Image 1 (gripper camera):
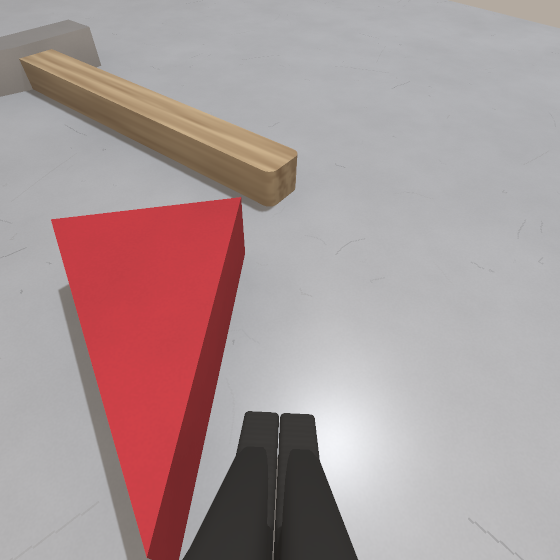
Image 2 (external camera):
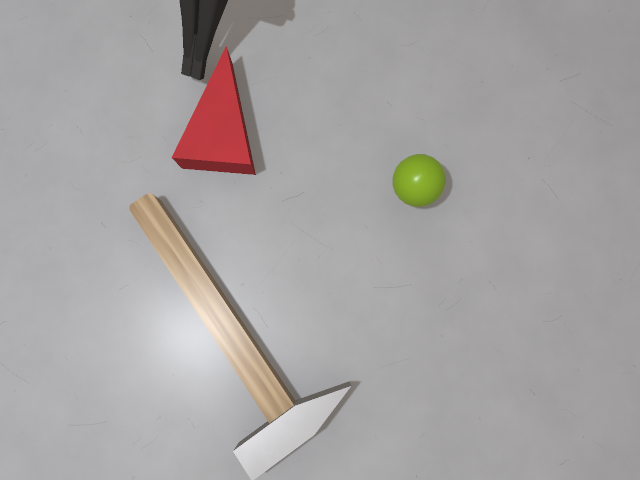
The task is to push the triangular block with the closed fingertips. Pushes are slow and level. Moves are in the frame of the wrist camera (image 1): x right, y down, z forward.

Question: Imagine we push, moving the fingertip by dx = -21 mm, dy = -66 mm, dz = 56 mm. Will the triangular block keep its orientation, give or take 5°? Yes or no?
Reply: No

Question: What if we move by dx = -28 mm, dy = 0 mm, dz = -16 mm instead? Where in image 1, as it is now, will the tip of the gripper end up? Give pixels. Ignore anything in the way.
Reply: (155, 456)
